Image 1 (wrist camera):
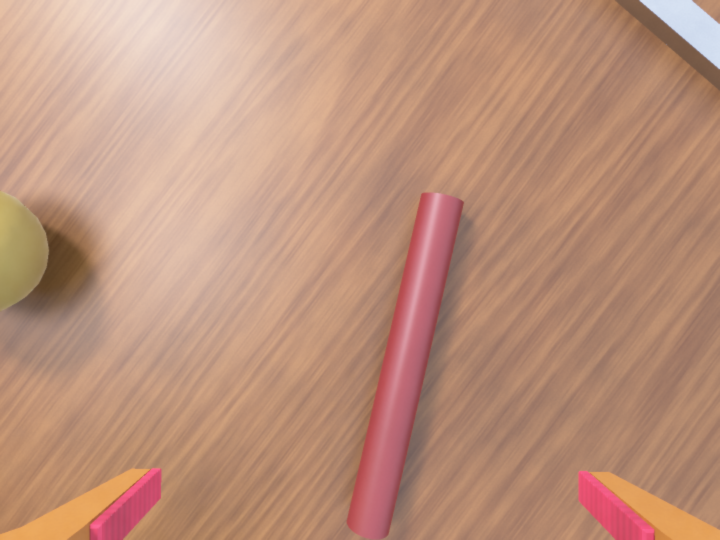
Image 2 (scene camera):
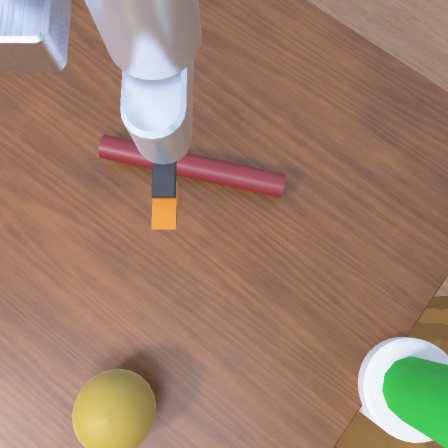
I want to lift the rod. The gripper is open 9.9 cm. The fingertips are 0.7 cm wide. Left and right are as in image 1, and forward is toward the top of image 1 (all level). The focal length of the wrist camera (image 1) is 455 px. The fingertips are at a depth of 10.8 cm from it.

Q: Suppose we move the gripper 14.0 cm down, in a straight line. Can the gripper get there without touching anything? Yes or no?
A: Yes
